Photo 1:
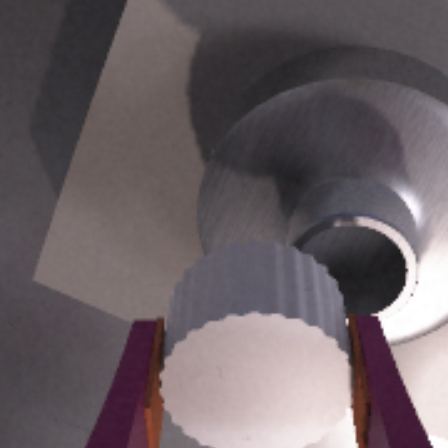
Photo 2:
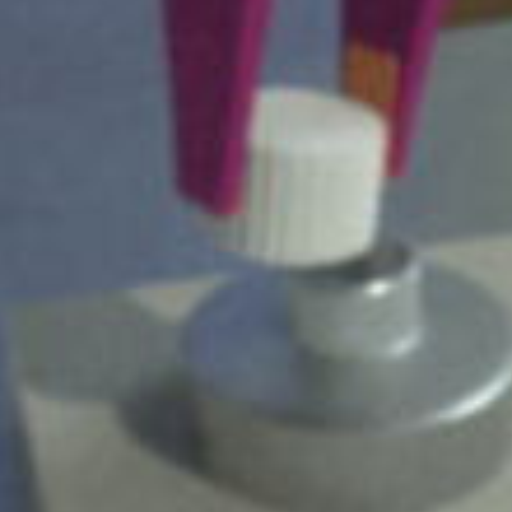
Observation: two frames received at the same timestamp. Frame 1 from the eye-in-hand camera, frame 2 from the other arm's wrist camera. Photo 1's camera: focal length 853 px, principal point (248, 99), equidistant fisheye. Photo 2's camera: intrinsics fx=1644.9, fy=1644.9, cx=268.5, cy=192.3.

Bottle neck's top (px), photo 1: (351, 273)
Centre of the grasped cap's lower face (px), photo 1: (256, 314)
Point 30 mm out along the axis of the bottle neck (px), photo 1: (346, 371)
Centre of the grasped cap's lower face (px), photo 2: (285, 227)
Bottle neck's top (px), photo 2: (350, 255)
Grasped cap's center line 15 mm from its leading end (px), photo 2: (292, 152)
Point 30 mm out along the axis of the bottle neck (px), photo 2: (351, 116)
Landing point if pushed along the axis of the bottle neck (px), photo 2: (286, 286)
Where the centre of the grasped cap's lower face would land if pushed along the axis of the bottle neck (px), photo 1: (264, 276)
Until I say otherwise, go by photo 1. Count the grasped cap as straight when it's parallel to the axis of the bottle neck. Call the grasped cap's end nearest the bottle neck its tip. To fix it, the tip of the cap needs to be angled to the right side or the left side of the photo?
It needs to be angled to the right side.
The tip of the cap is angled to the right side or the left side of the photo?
It is angled to the left side.
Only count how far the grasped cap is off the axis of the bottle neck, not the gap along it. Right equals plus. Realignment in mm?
17 mm
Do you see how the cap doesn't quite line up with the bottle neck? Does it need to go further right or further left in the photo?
It needs to go further right.
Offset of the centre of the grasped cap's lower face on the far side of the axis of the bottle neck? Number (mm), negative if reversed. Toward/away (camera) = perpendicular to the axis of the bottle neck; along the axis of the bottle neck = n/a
3
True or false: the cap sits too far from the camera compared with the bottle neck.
True
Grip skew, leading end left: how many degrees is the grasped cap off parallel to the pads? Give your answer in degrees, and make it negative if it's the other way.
0
